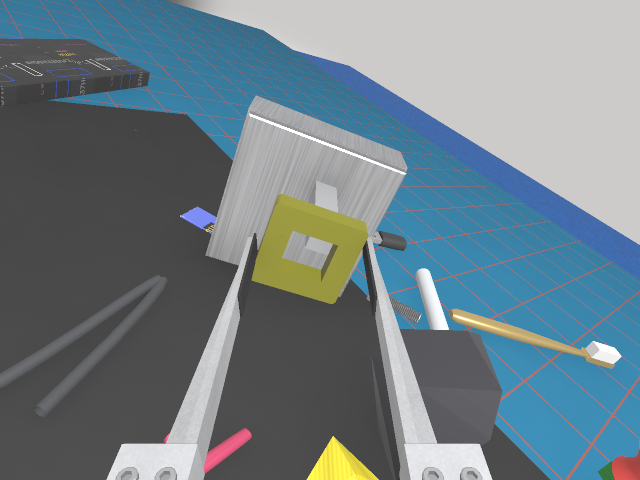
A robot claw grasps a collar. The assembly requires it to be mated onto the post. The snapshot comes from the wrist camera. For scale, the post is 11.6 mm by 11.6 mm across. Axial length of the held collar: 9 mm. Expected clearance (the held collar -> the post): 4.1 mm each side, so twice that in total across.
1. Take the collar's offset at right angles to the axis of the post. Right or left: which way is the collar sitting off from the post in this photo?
left
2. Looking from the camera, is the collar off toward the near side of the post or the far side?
Far side
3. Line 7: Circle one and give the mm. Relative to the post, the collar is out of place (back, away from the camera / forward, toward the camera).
Back, away from the camera, 1.6 mm
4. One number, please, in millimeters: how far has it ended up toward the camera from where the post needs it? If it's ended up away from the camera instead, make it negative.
-1.6 mm
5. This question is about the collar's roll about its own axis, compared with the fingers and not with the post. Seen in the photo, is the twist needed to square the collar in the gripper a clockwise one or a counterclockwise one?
It's a counterclockwise twist.
